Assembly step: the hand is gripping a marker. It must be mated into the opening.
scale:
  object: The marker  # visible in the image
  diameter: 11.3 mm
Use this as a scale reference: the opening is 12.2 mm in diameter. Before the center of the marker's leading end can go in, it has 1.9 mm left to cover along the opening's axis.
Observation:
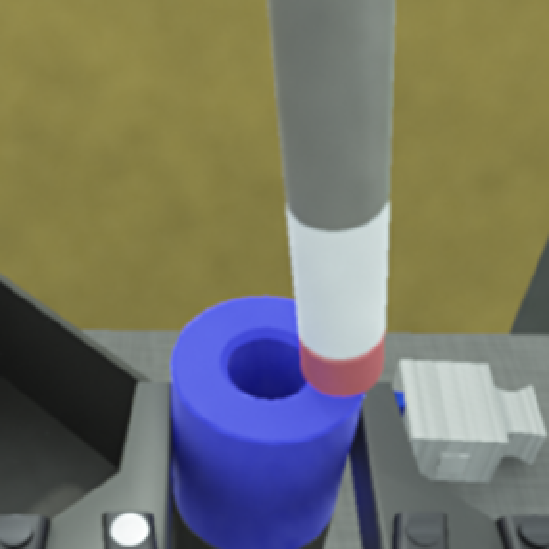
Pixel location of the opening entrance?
(269, 363)
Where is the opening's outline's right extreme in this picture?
(310, 370)
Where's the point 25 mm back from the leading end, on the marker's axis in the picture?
(338, 242)
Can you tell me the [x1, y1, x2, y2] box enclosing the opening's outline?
[227, 333, 311, 395]
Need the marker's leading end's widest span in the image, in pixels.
66
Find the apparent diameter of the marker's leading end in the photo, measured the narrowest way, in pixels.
53
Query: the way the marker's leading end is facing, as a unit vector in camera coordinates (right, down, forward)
[0.16, 0.56, 0.81]
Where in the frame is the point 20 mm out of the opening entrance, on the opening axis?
(281, 258)
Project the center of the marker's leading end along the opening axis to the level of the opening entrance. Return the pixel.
(340, 376)
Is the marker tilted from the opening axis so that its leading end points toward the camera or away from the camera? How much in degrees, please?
6° away
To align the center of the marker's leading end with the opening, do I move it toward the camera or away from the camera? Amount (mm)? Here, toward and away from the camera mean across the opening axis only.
0 mm
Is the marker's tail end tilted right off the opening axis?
No
